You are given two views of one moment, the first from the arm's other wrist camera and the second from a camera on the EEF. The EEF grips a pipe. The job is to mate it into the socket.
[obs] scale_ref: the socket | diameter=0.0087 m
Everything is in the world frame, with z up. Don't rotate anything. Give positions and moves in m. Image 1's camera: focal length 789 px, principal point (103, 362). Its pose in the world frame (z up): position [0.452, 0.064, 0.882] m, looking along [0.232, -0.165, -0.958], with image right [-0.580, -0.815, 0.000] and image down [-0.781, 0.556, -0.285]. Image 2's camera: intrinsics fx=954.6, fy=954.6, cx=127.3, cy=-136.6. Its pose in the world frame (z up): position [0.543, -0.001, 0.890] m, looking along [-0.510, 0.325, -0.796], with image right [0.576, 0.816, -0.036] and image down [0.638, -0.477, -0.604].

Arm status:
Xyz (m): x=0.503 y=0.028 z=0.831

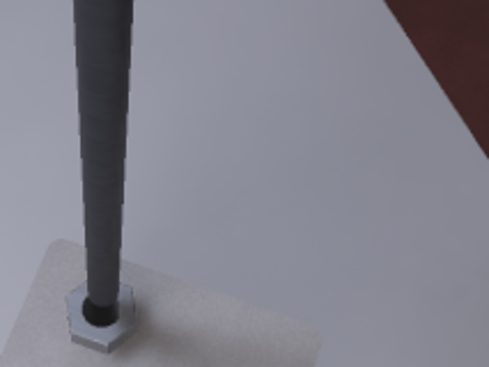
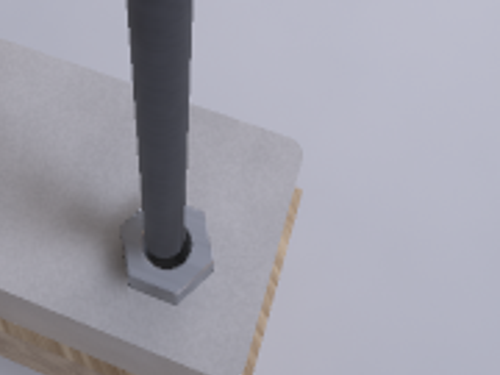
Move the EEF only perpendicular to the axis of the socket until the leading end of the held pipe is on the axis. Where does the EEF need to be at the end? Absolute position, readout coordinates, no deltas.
x=0.502 y=0.029 z=0.831
